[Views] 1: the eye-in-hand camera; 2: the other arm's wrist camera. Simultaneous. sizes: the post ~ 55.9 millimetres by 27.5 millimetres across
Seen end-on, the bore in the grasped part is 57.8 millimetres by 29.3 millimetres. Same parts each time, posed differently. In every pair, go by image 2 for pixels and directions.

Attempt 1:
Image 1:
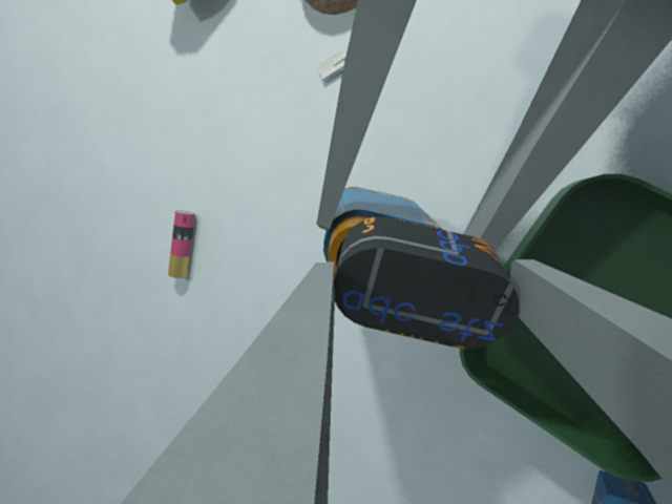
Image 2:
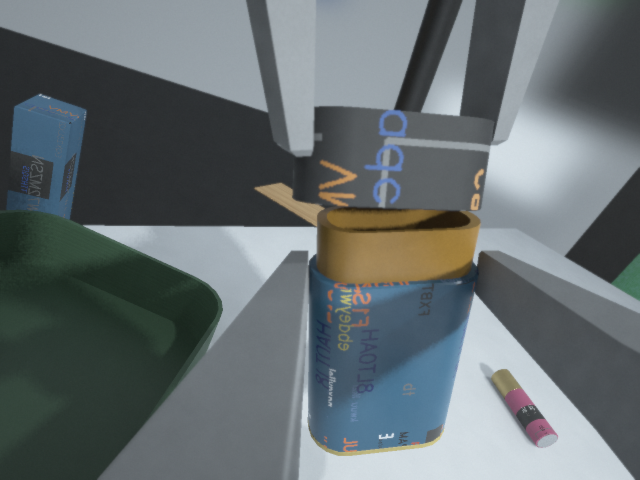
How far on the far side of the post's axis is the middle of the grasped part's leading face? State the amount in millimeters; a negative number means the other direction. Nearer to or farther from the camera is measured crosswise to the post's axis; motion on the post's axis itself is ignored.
-7.0
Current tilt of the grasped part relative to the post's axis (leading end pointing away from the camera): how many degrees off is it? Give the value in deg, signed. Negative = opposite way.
-12
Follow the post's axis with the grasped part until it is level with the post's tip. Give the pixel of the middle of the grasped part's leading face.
x=383, y=222
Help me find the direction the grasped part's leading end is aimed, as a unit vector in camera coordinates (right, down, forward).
[-0.05, 0.97, 0.22]

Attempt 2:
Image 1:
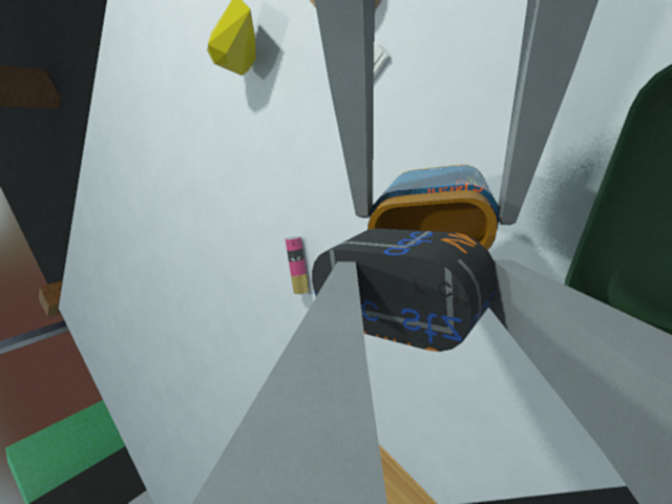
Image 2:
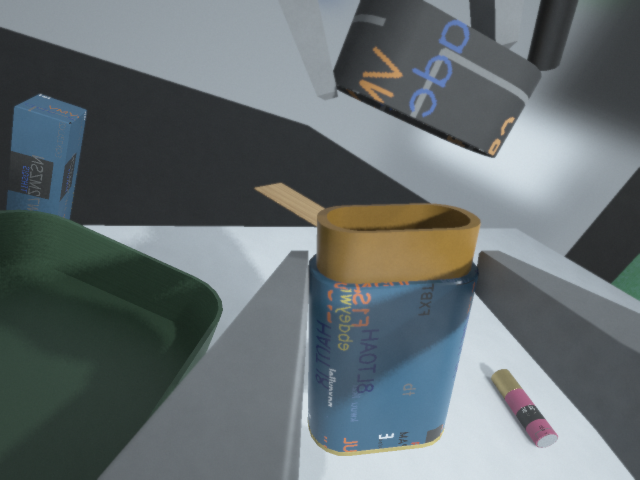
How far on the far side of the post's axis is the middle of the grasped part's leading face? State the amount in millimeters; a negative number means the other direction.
7.4
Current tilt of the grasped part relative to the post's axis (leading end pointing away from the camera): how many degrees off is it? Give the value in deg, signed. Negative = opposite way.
-9
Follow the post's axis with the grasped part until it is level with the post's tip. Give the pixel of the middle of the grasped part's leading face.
x=402, y=210
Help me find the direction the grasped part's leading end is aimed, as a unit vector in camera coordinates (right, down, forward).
[-0.38, 0.86, 0.33]

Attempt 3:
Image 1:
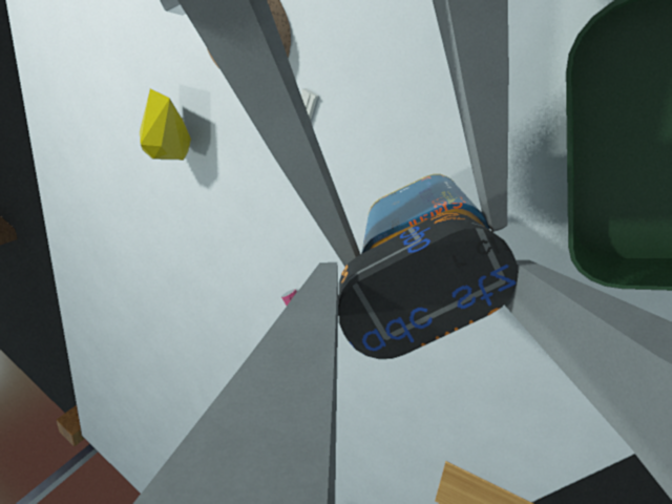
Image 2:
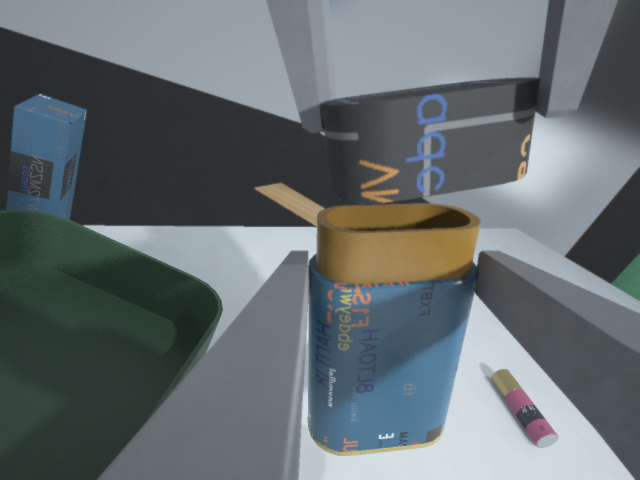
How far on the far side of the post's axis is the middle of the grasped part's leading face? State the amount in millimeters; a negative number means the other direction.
-4.0
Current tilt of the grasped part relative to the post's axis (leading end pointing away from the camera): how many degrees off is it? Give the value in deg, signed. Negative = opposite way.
3
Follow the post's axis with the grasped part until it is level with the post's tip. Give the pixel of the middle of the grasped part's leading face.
x=419, y=222
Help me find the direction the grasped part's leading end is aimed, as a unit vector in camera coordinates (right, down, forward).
[0.11, 0.90, 0.43]

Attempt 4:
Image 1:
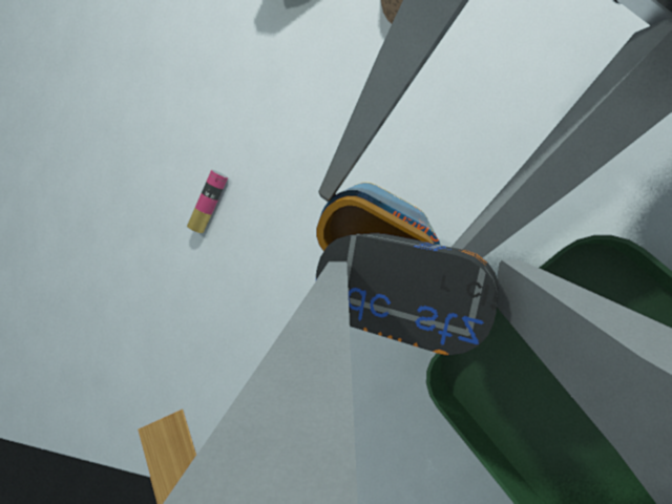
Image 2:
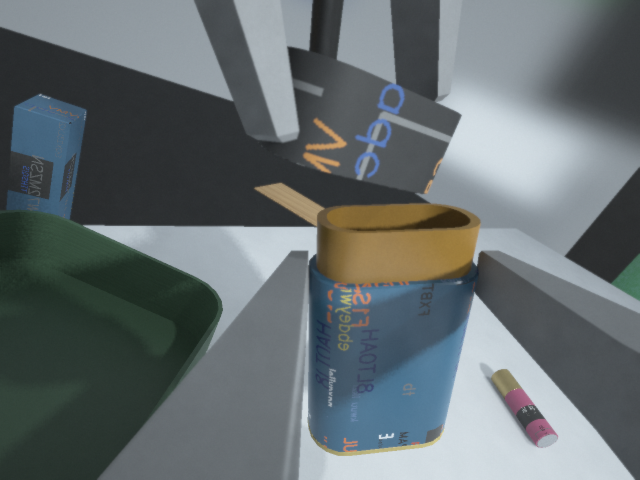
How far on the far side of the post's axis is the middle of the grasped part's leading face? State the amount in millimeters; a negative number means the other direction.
-4.6
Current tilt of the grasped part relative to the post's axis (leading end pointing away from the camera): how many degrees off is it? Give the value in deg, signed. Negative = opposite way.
-5
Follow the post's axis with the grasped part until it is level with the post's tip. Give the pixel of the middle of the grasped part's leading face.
x=346, y=217
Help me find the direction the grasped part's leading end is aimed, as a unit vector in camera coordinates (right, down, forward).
[-0.31, 0.88, 0.35]

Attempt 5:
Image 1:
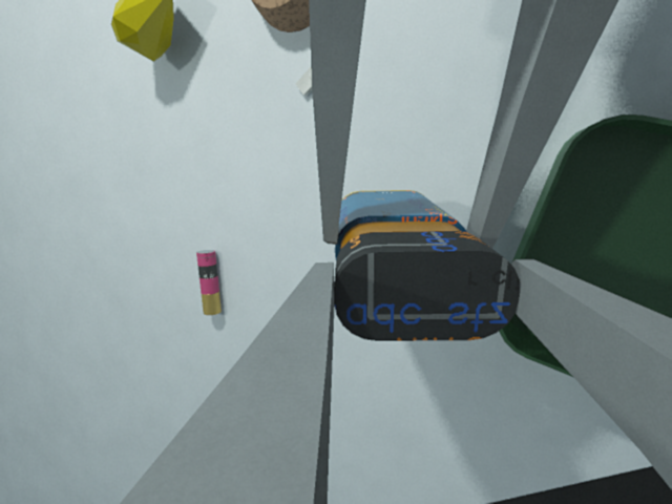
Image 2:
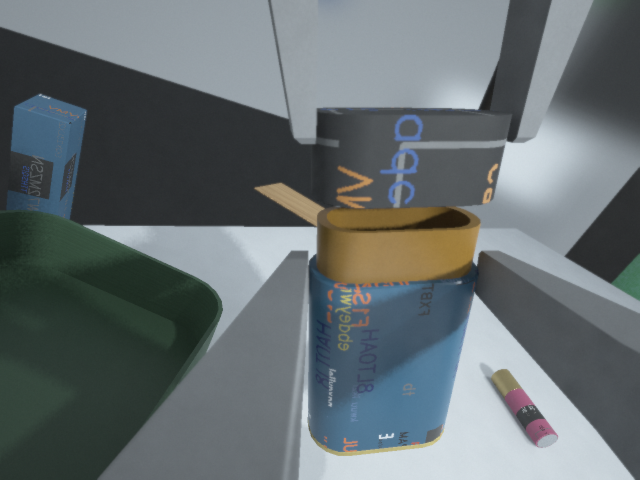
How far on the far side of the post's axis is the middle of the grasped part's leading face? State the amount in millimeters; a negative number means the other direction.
0.0
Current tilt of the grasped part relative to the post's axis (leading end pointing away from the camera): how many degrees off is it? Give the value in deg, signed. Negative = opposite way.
0
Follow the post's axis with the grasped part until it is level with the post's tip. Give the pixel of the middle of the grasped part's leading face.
x=397, y=216
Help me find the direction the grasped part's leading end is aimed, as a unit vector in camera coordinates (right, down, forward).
[-0.01, 0.91, 0.41]
